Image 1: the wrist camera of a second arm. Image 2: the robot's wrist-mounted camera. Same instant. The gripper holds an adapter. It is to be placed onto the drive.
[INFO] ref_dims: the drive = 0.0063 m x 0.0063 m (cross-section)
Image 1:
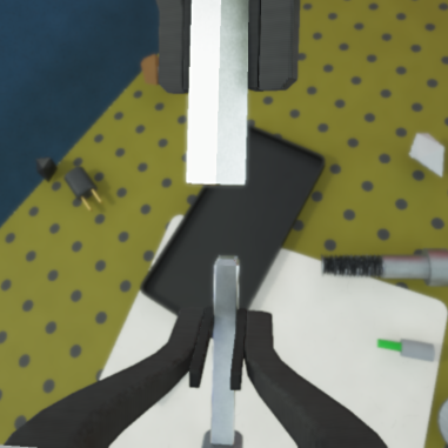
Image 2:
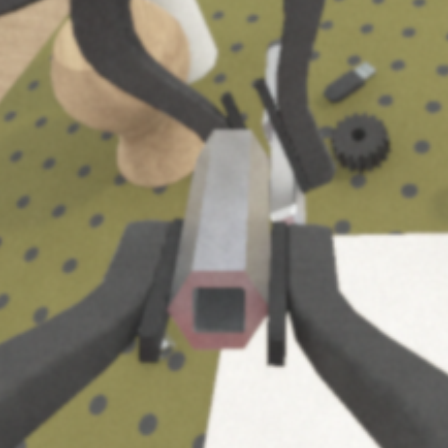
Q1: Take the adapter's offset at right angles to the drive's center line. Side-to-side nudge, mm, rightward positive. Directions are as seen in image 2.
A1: 11.5 mm
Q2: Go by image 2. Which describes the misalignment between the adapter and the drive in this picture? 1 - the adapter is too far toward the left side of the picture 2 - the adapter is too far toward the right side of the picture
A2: 1
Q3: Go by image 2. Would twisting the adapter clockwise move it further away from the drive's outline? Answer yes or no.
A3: Yes
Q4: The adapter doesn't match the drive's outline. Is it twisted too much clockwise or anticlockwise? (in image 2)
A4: clockwise
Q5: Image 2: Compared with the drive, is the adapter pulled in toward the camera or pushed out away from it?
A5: Pulled in
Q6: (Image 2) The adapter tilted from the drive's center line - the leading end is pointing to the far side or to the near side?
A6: Near side
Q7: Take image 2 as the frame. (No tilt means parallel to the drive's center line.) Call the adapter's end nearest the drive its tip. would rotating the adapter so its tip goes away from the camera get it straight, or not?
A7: yes
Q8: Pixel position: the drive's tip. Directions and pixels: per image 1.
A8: (227, 257)
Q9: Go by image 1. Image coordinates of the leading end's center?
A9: (216, 183)
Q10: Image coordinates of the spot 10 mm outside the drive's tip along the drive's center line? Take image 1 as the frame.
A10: (228, 220)
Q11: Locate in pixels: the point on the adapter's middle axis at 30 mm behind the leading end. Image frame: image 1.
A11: (220, 38)
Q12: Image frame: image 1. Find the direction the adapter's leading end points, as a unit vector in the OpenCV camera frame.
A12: [-0.03, 1.00, -0.01]
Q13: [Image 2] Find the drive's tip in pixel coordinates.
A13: (287, 225)
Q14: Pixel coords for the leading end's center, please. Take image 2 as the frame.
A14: (232, 158)
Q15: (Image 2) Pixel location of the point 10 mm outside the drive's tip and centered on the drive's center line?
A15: (288, 250)
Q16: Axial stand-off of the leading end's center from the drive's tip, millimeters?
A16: 22.3 mm
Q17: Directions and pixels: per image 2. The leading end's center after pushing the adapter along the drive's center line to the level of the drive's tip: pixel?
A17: (239, 114)
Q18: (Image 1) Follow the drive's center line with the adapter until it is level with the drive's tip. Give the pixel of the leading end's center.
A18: (213, 290)
